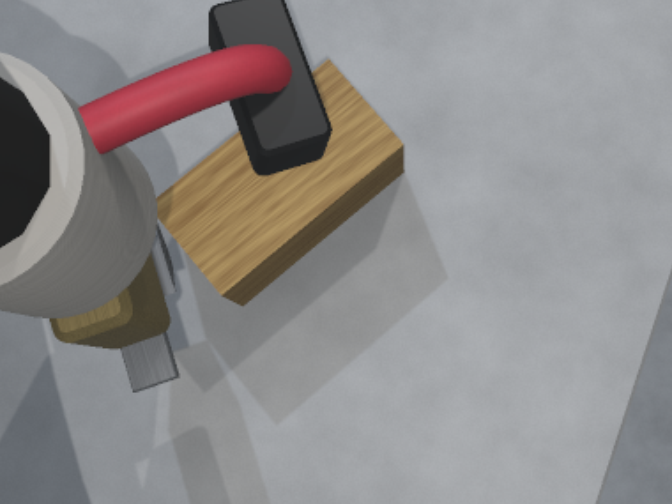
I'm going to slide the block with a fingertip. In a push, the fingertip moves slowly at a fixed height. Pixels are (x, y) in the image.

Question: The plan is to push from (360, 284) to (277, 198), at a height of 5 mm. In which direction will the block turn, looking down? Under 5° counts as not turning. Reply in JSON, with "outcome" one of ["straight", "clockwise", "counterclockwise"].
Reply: {"outcome": "clockwise"}
